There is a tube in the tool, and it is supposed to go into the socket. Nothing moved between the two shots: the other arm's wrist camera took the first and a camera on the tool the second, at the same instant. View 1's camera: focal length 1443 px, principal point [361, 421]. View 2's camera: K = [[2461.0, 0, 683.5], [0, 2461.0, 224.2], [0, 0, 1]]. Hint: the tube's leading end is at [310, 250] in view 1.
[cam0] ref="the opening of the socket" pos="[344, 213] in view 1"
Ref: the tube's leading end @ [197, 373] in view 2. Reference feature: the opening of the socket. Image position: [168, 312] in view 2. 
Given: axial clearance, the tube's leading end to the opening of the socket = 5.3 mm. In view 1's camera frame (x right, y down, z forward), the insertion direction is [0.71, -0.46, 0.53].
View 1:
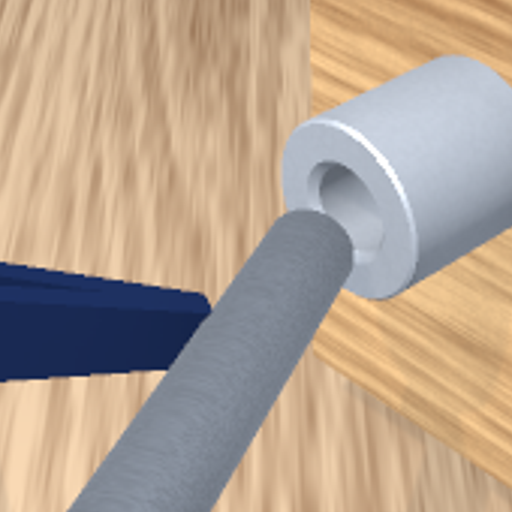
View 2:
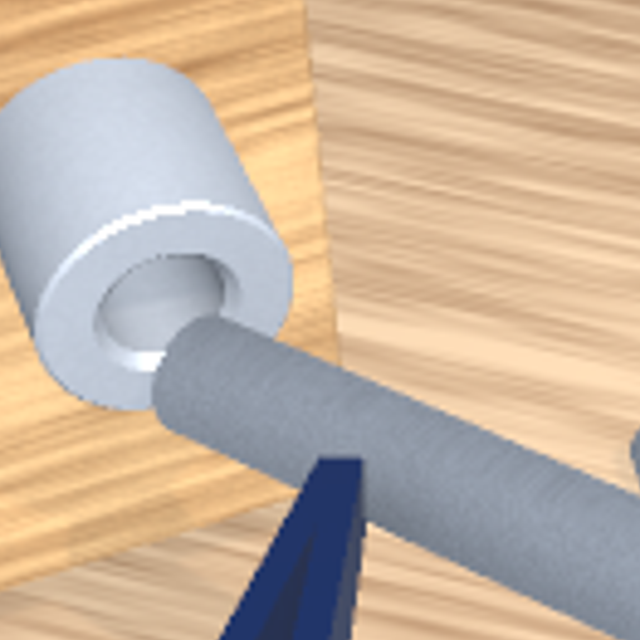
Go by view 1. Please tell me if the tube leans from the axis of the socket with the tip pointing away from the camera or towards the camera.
Away
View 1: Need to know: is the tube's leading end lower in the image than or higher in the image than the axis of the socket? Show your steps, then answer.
Tip at [310, 250], socket at [344, 213]
Gap along the axis ≈ 5.3 mm
Pushed straight in, it lands at [347, 230]
Its miss has a component of 16.8 px down in the image
Scale that way ≈ 9.51 px/mm
Offset = 16.8 / 9.51 = 1.8 mm
=> Lower
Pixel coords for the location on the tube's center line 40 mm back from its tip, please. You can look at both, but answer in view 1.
[168, 469]
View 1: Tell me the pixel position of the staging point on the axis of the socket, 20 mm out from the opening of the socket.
[198, 292]
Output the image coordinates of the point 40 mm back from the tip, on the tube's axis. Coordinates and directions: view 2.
[616, 561]
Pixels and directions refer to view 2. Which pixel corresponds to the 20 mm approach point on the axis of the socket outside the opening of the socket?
[248, 486]
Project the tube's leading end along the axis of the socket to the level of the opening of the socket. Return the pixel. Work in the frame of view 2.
[177, 329]
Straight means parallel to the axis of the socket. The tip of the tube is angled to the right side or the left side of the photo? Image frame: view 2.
It is angled to the left side.
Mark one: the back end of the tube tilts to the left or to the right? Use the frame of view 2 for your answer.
right
